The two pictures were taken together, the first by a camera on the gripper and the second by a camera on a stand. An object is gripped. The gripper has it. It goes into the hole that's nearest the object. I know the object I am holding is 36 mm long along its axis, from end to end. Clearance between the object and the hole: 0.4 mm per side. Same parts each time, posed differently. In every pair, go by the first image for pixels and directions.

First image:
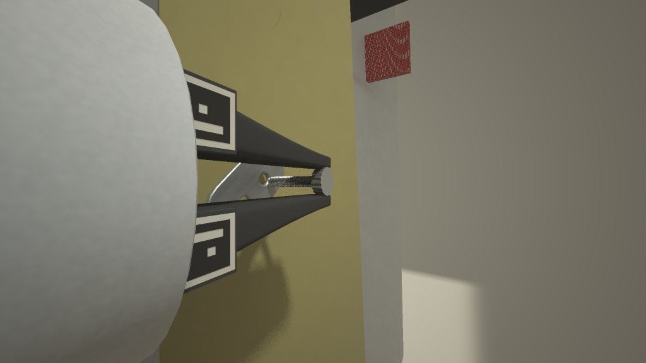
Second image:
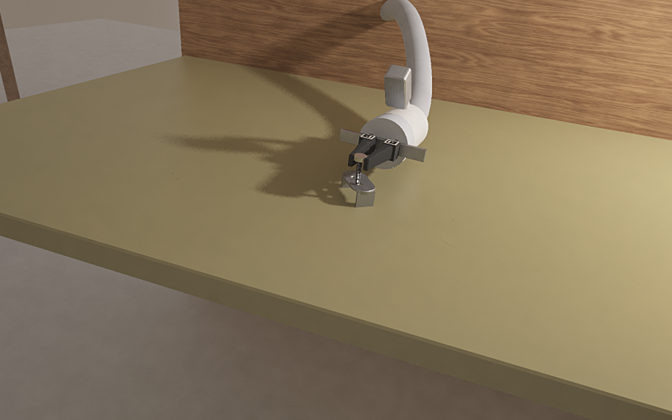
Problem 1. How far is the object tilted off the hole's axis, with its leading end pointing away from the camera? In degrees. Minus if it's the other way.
-2.1

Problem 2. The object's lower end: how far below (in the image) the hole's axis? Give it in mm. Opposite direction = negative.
1.6

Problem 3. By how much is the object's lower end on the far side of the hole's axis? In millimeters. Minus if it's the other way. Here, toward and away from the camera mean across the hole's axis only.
3.9

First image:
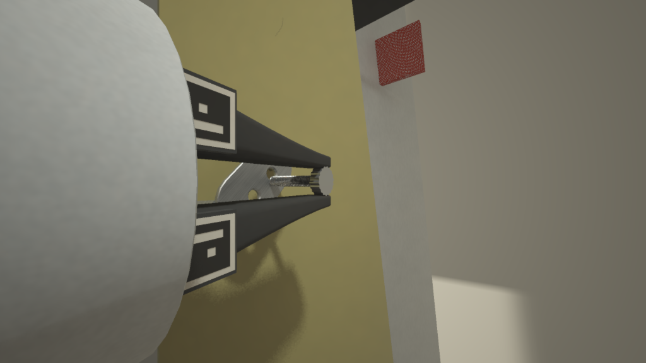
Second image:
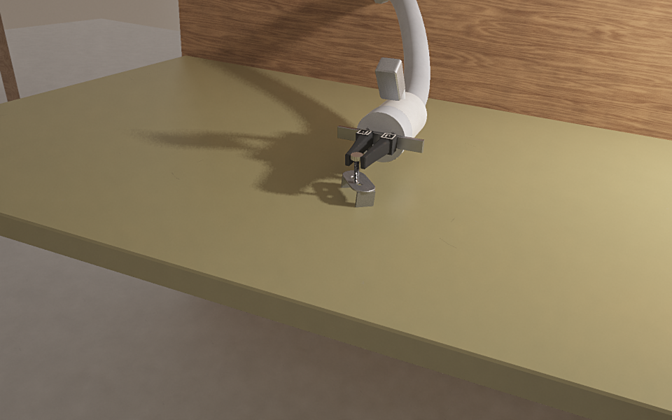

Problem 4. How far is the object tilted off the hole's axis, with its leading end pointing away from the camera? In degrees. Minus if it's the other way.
-3.4

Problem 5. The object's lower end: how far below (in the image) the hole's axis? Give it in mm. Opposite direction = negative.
4.2

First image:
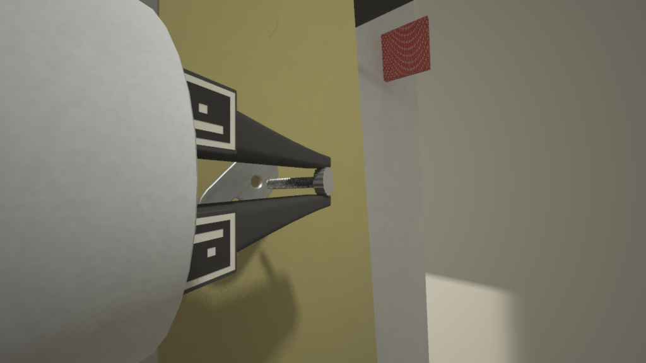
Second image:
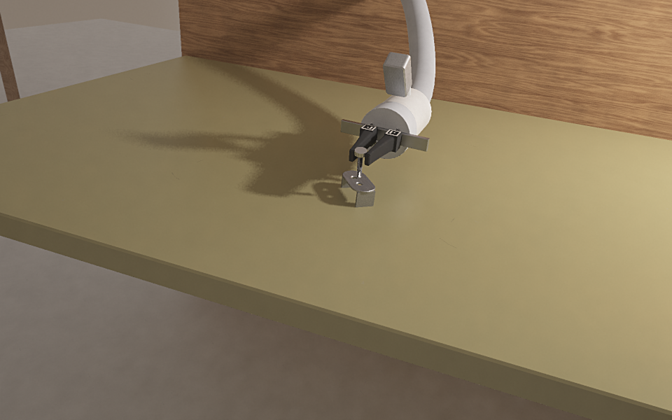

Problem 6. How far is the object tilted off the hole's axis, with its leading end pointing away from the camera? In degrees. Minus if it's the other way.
-11.6

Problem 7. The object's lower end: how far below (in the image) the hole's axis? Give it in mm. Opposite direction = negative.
1.5

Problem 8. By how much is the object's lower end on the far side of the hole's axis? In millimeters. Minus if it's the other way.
0.9

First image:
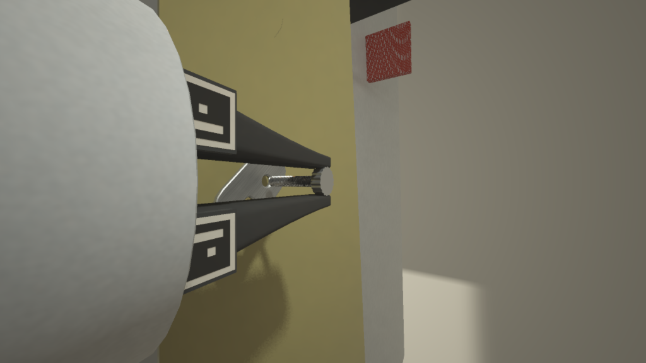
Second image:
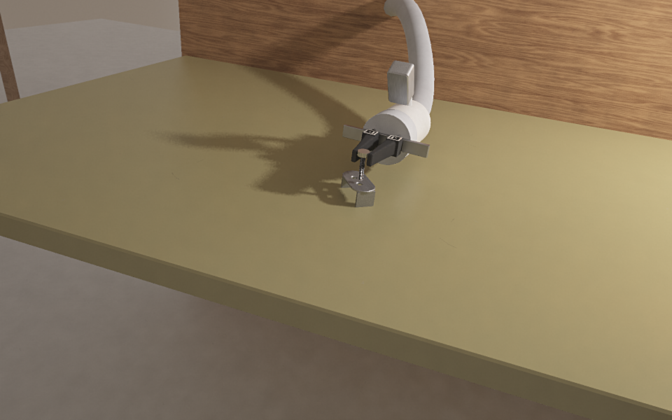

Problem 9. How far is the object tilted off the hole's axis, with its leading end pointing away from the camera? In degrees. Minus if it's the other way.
-1.4

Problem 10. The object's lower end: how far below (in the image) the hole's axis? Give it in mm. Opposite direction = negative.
0.0

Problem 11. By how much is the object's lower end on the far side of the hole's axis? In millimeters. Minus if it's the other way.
-1.6

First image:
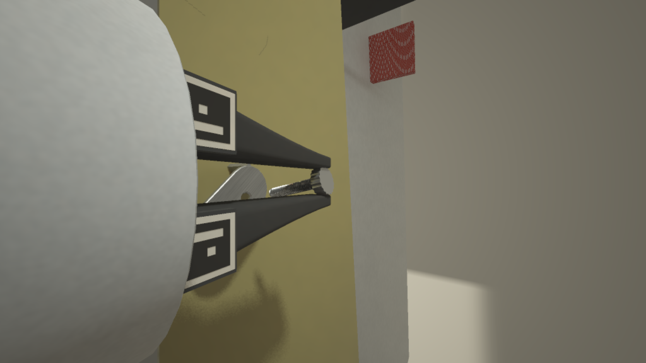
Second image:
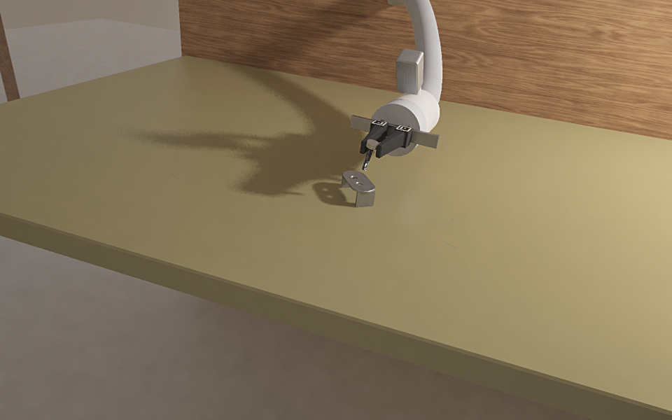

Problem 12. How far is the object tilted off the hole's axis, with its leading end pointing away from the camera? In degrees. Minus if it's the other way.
-1.3

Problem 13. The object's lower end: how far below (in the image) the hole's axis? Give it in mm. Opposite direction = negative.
-3.7

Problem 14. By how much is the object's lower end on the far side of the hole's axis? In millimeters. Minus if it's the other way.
1.3

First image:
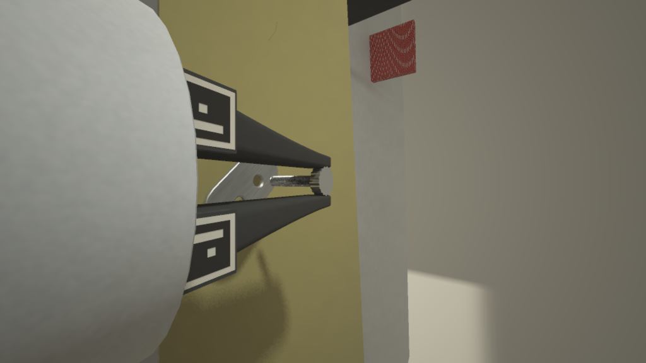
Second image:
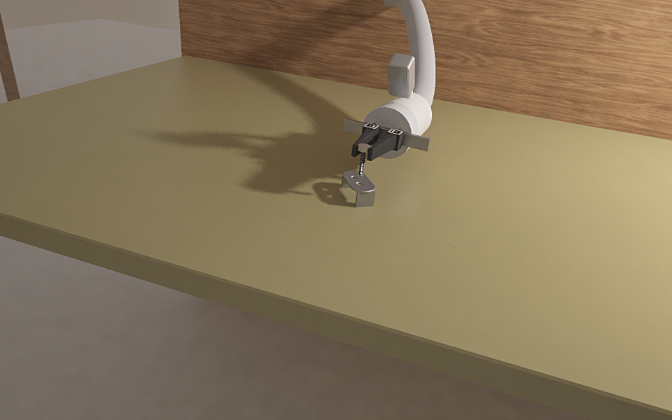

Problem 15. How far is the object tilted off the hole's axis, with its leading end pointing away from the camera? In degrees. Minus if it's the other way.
0.0

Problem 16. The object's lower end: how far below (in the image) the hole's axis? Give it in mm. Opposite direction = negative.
0.0

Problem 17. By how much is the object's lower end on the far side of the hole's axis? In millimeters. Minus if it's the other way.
0.0
